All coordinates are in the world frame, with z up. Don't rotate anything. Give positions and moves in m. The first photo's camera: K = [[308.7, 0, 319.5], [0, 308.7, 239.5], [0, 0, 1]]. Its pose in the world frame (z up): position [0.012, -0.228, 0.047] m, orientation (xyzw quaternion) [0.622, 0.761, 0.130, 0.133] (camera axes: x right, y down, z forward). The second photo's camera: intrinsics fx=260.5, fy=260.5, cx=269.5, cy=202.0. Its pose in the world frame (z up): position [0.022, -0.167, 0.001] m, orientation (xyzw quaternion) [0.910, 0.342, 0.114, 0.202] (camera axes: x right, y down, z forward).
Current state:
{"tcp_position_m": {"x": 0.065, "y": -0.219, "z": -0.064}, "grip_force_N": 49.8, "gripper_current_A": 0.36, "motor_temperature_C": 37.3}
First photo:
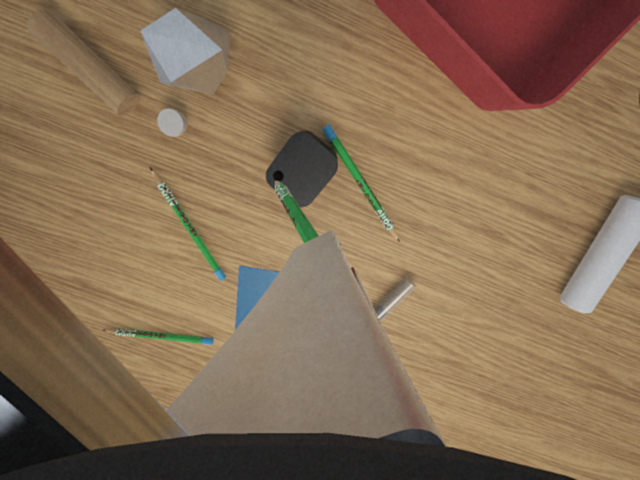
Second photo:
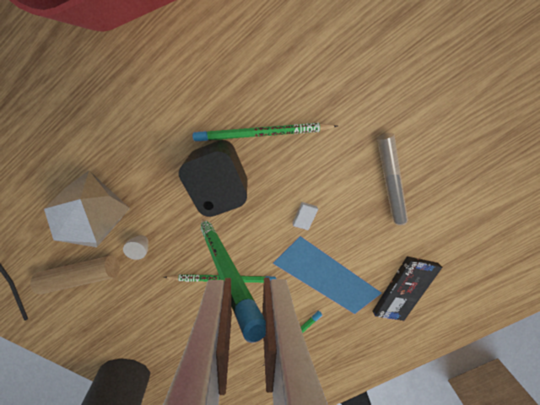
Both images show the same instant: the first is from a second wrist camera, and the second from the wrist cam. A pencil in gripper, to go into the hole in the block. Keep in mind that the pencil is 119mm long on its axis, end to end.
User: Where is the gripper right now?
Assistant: {"x": 0.065, "y": -0.219, "z": -0.064}
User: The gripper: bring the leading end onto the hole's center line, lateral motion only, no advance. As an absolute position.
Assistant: {"x": 0.067, "y": -0.221, "z": -0.064}
